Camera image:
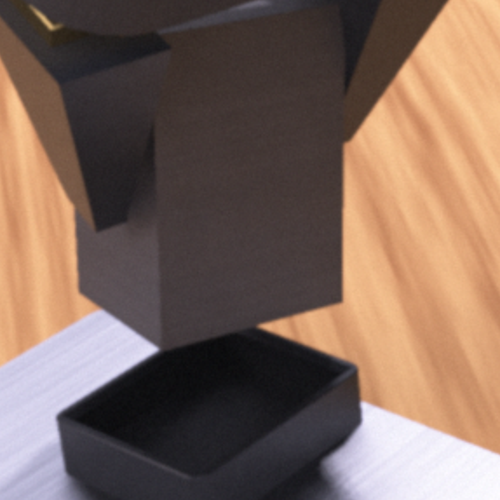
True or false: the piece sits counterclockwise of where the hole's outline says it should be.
False.
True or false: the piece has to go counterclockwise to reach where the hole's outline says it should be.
True.
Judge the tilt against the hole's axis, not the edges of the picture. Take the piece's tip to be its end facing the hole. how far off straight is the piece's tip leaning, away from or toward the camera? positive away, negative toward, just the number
-5.6°
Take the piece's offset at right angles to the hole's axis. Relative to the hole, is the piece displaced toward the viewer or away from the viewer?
Away from the viewer
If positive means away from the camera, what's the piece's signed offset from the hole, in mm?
+22.1 mm
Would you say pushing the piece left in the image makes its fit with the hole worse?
No
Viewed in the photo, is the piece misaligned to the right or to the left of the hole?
Right
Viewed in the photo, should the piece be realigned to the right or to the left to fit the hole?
Left
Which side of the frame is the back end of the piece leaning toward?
Right
